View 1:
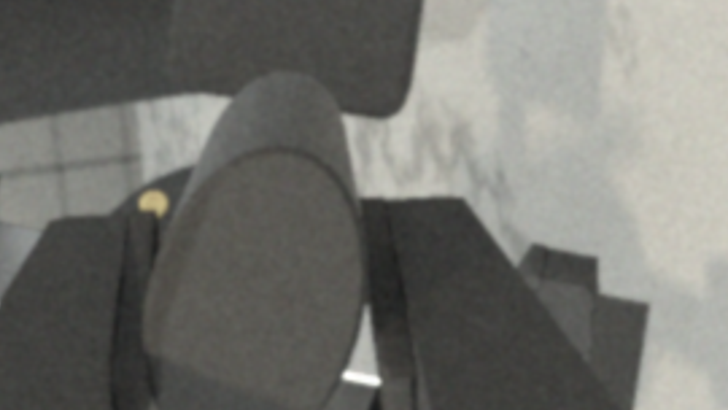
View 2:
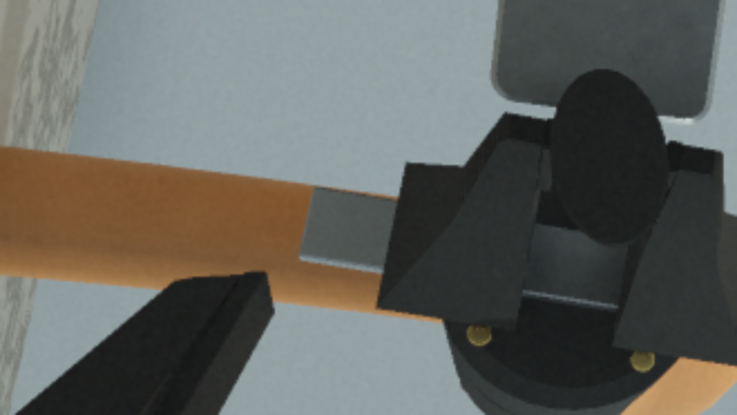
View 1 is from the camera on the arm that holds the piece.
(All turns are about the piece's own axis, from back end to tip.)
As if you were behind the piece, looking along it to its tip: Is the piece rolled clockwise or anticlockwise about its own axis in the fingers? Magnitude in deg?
clockwise, 18 degrees
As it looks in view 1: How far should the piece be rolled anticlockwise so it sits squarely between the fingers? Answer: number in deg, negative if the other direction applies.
18
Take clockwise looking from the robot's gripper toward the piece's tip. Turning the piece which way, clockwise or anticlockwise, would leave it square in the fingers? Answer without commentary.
anticlockwise
